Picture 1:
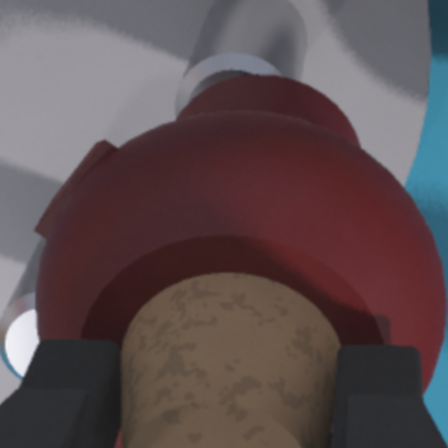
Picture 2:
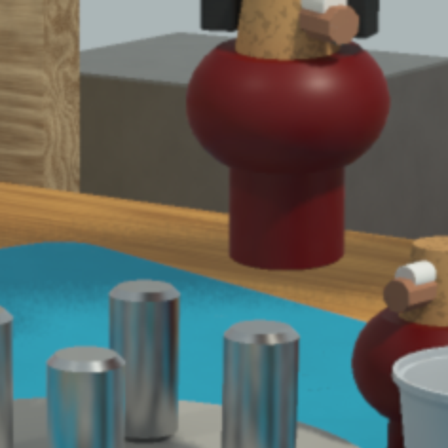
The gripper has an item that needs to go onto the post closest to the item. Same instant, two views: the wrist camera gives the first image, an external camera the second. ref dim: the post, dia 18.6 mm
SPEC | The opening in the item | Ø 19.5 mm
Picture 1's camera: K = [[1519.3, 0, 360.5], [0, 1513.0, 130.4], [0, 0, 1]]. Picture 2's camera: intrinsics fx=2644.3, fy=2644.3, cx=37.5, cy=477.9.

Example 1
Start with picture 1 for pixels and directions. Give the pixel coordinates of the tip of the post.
(234, 114)
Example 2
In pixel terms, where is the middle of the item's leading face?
(263, 164)
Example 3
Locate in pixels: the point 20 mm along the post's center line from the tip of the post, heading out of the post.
(221, 164)
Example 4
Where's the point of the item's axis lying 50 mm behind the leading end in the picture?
(233, 366)
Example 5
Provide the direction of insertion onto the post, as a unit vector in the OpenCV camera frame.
[0.01, -0.36, 0.93]
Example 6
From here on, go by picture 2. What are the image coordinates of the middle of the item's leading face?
(286, 254)
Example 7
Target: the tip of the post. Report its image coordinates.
(261, 327)
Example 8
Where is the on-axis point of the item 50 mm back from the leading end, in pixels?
(287, 50)
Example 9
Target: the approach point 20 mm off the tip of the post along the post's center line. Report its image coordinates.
(263, 247)
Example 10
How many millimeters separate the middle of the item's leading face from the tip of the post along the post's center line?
18.7 mm
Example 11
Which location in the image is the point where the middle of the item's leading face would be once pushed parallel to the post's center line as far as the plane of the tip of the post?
(284, 329)
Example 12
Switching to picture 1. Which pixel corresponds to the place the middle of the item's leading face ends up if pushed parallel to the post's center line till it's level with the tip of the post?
(272, 118)
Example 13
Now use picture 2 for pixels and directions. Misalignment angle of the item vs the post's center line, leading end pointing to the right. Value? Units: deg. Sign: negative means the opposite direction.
1
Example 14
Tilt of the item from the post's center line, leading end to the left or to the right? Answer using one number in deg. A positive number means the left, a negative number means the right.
-1
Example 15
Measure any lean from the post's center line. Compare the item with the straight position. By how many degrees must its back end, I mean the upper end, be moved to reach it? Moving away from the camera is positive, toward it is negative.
+4°
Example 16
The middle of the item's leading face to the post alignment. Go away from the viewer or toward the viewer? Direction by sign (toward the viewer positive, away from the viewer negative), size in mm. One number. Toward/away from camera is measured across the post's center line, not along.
-2.1
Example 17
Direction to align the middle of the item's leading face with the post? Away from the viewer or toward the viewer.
Away
